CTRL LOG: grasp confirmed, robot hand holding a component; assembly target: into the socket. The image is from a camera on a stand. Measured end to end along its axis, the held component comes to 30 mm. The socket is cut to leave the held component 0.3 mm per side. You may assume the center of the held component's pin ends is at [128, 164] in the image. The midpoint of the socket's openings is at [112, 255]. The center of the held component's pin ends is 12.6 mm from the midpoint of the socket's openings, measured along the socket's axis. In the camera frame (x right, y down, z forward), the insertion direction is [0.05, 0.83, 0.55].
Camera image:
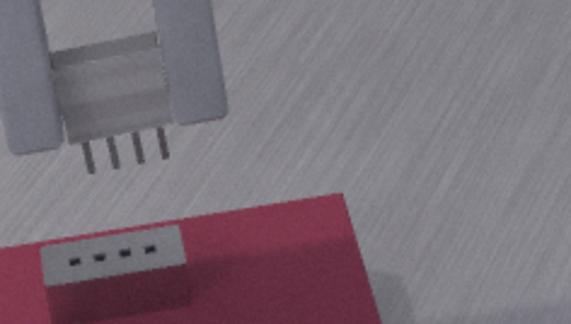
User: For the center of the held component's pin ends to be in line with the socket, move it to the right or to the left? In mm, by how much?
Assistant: Left, 6 mm
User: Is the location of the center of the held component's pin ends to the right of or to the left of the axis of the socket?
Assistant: Right
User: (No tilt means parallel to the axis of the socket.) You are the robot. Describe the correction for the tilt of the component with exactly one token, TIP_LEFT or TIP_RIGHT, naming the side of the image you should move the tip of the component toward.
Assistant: TIP_LEFT
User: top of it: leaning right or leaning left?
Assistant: left
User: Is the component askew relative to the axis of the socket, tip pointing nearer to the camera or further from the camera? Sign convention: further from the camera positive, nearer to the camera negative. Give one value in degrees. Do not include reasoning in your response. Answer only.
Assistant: +3
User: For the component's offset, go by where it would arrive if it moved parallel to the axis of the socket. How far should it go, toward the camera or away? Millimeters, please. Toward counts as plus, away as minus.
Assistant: +13 mm
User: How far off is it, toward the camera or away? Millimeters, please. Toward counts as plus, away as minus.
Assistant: -13 mm
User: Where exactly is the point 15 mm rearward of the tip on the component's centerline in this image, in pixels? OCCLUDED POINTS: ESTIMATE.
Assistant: [116, 107]
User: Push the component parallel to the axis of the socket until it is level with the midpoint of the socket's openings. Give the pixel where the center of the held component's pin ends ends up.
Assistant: [135, 213]
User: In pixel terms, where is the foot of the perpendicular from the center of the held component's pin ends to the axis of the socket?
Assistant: [105, 205]
